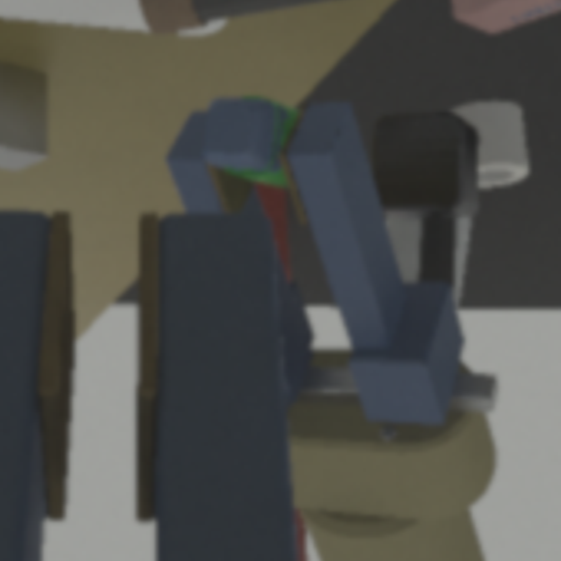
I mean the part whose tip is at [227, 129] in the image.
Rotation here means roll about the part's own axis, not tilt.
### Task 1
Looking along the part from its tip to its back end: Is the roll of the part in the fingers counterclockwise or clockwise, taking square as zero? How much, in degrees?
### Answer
6° clockwise
